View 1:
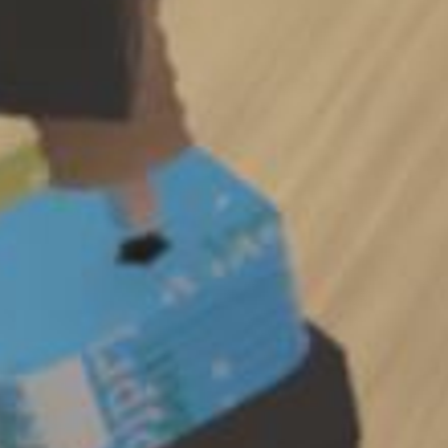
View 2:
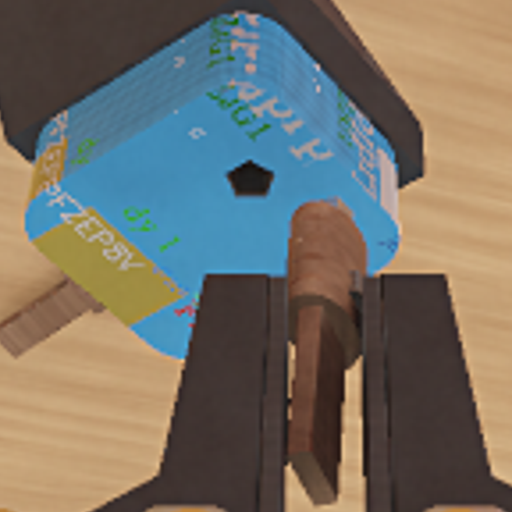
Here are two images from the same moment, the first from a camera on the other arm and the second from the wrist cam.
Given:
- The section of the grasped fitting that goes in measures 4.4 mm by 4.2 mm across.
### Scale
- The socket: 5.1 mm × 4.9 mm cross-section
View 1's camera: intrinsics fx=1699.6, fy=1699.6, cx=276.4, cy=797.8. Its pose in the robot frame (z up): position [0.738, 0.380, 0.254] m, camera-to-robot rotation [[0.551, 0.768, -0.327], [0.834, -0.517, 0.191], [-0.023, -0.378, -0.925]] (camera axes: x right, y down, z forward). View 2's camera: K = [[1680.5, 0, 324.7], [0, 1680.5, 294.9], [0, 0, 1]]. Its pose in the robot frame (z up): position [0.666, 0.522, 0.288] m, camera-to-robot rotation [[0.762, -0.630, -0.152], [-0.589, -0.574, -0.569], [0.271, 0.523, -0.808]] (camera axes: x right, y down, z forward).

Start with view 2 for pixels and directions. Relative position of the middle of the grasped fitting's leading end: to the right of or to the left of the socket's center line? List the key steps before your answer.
Leading end at (331, 210), socket at (250, 180)
Gap along the axis ≈ 8.7 mm
Pushed straight in, it lands at (331, 158)
Its miss has a component of 80.4 px to the right
Scale that way ≈ 8.94 px/mm
Offset = 80.4 / 8.94 = 9.0 mm
Answer: right
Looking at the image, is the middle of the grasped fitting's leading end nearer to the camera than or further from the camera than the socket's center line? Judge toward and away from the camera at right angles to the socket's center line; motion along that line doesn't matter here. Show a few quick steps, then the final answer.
View 2: leading end at (331, 210), socket at (250, 180)
View 1: leading end at (138, 219), socket at (142, 249)
Let g be the gap along the axis, d the offset away from view 2's camera, and s the offset to the right in view 2
s ≈ 9.0 mm
In view 2 it looks 2.8 mm out along the axis: 0.65 g + 0.76 d - 0.03 s = 2.8
In view 1 it looks 0.4 mm across the axis (right is positive): -0.95 d - 0.32 s = 0.4
Solving: g = 8.8 mm, d = -3.5 mm
Answer: nearer
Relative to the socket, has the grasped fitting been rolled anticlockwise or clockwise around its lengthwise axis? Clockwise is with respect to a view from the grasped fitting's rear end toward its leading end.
clockwise
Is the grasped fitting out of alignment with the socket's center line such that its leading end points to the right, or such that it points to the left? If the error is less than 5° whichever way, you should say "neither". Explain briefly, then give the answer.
Leading end at (331, 210)
30 mm back along its center line: (316, 421)
If it were straight, that would be at (334, 420)
The difference has a component of 18.0 px to the left
At about 10.55 px/mm, that's 18.0 / 10.55 = 1.7 mm
Its rear end leans asin(1.7 / 30) = 3° that way, so its leading end points to the right
Answer: neither
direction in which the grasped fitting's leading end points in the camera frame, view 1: [0.20, 0.65, 0.73]
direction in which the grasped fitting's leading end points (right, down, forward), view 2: [0.05, -0.70, 0.71]
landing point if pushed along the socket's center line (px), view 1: (163, 304)
